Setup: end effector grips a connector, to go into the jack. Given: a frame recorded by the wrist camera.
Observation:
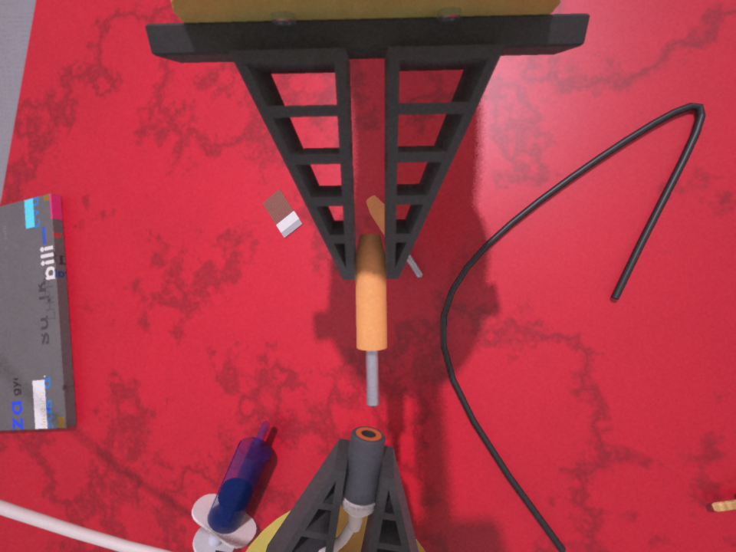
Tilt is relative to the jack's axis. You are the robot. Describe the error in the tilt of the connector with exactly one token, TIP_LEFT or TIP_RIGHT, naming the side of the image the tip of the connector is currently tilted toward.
TIP_RIGHT
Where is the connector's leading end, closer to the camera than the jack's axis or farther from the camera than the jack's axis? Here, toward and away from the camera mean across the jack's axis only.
closer
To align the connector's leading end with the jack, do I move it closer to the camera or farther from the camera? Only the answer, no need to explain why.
farther
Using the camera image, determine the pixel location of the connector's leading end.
(373, 405)
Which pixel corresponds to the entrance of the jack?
(368, 433)
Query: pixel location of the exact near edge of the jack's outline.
(368, 437)
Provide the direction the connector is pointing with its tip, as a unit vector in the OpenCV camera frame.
[0.02, 1.00, 0.01]
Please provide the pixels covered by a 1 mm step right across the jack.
3.2
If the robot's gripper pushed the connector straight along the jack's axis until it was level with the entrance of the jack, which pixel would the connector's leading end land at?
(368, 435)
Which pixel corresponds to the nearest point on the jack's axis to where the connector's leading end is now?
(373, 404)
